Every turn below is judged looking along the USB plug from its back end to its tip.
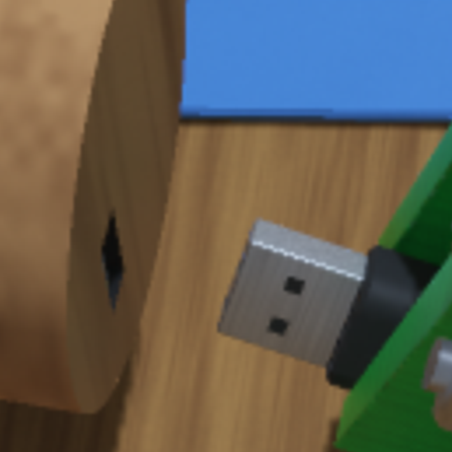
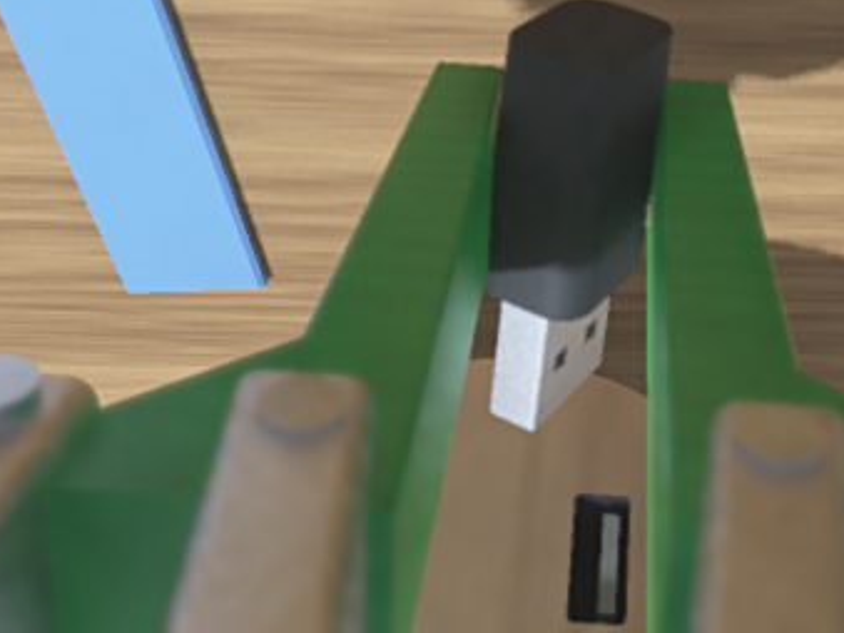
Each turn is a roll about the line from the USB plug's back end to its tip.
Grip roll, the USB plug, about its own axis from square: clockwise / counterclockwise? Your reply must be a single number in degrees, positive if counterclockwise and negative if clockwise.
-27.5
